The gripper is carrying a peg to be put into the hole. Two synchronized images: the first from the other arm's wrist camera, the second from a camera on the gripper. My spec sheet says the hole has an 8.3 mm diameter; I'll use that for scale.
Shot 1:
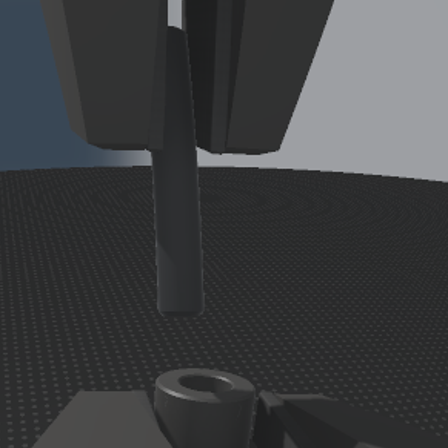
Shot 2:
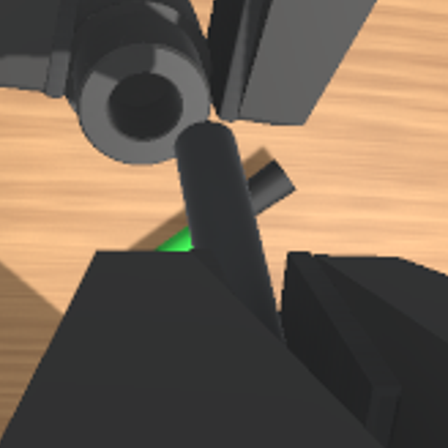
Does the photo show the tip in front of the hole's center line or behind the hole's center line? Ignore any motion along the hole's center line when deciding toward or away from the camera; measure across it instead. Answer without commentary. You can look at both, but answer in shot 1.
in front
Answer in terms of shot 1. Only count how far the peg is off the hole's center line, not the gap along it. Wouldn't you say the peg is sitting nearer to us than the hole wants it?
Yes
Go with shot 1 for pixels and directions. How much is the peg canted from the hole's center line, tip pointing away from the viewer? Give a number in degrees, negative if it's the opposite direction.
-10
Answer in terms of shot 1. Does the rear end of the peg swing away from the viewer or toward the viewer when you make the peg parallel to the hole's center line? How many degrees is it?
10° toward
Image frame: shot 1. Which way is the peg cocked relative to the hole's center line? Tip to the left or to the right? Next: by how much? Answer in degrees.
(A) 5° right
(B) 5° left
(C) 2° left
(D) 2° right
A
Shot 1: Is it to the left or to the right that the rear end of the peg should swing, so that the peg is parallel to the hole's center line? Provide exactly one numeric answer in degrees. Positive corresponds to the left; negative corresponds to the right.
-5
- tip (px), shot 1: (181, 315)
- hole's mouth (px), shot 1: (206, 382)
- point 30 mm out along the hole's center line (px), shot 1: (219, 182)
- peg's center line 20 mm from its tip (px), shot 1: (175, 177)
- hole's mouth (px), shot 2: (144, 107)
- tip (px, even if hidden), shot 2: (204, 142)
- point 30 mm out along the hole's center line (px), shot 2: (174, 249)
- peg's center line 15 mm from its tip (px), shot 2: (226, 240)
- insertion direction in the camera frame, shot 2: [0.03, -0.58, 0.81]
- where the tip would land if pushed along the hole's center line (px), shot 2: (191, 98)
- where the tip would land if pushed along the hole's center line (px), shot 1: (176, 386)
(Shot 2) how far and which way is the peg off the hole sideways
5 mm right
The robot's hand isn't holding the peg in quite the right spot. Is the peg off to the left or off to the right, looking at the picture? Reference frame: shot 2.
It's off to the right.
